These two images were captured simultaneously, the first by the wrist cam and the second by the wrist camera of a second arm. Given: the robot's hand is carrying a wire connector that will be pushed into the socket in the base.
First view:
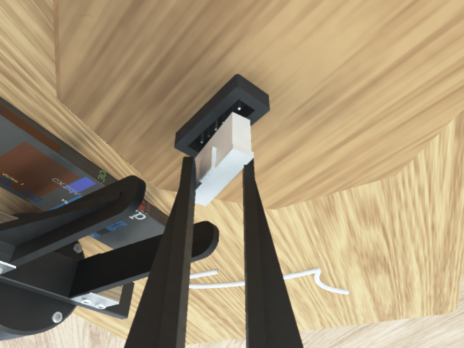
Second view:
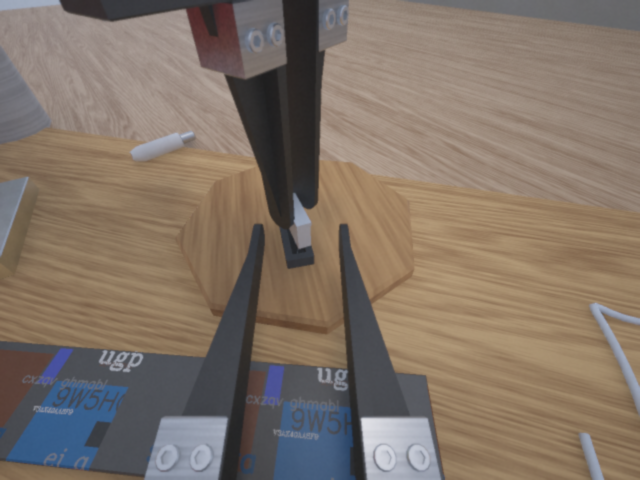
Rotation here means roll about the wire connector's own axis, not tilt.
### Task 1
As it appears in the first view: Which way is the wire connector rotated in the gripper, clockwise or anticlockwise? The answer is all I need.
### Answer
Clockwise

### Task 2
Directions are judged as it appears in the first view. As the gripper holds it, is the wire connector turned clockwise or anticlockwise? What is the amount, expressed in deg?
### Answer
Clockwise, 31°

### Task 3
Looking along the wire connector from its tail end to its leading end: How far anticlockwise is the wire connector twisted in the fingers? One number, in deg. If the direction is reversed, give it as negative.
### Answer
-31

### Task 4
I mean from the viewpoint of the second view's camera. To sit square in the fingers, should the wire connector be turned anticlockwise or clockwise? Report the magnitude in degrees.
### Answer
Anticlockwise, 31°
